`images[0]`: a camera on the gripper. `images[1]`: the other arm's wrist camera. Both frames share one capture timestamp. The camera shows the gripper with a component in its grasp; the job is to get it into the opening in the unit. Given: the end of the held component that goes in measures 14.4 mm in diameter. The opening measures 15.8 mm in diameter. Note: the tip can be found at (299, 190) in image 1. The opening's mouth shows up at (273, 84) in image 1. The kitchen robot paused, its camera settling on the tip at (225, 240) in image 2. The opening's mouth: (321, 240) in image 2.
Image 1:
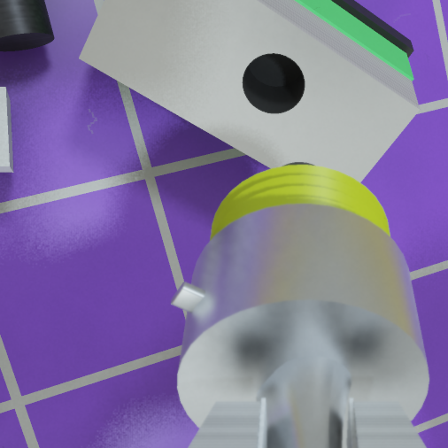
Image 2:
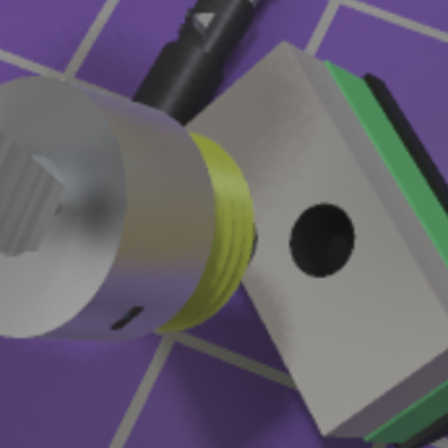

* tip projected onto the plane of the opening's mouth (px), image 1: (300, 101)
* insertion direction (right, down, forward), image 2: [0.53, 0.12, 0.84]
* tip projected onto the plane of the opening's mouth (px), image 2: (339, 271)
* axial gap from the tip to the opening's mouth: 43.3 mm
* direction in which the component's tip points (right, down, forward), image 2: [0.53, 0.07, 0.84]
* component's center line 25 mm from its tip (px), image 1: (300, 268)
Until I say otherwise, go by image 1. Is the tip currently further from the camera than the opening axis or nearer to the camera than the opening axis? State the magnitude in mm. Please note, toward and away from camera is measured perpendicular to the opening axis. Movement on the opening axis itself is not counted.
further, 3.9 mm
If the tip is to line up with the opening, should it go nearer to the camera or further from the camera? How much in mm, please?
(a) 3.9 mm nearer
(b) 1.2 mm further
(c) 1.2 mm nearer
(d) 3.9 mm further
a
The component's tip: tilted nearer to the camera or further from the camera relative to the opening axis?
nearer
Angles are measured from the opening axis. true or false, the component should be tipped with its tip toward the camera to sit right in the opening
false
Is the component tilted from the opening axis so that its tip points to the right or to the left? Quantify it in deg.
left, 1 deg
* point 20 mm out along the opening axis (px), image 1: (270, 120)
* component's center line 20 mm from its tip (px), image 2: (159, 229)
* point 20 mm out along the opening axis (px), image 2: (272, 225)
